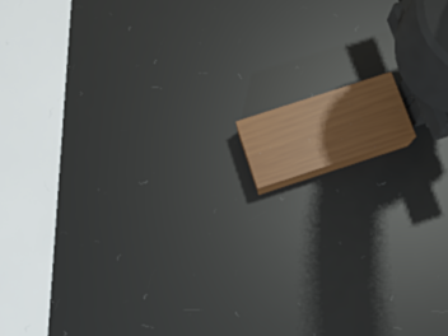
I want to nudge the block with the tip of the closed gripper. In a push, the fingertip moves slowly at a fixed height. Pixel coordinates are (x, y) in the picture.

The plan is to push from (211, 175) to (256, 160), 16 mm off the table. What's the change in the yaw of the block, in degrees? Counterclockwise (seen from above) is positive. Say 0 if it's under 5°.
0
